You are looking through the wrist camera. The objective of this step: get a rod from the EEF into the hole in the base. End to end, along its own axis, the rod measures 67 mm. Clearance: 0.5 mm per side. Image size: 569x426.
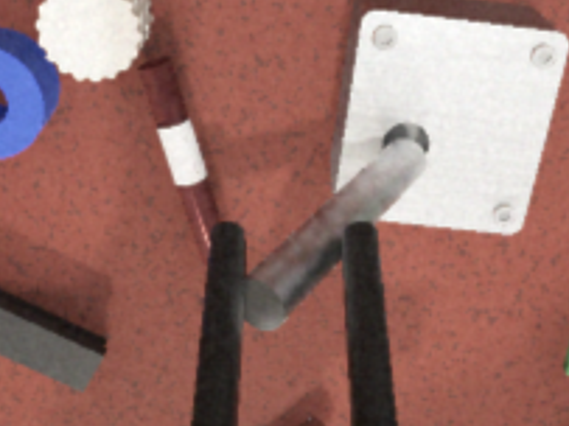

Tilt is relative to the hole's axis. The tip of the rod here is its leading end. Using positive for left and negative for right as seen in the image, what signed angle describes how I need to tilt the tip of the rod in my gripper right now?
28.4°
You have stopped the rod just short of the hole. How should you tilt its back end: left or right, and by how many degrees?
Right, 28.4°
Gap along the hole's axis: 5.4 mm
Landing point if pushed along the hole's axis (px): (403, 150)
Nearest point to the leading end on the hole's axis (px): (408, 153)
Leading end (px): (405, 159)
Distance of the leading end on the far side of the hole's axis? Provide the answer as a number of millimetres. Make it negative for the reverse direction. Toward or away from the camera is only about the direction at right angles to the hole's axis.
1.2
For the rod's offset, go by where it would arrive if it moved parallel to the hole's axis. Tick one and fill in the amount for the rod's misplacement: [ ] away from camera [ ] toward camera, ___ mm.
Away from camera, 1.2 mm
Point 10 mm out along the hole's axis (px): (410, 160)
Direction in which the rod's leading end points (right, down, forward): [0.48, -0.42, 0.77]
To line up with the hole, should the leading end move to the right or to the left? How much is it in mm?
Right, 1.0 mm
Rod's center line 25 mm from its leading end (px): (360, 204)
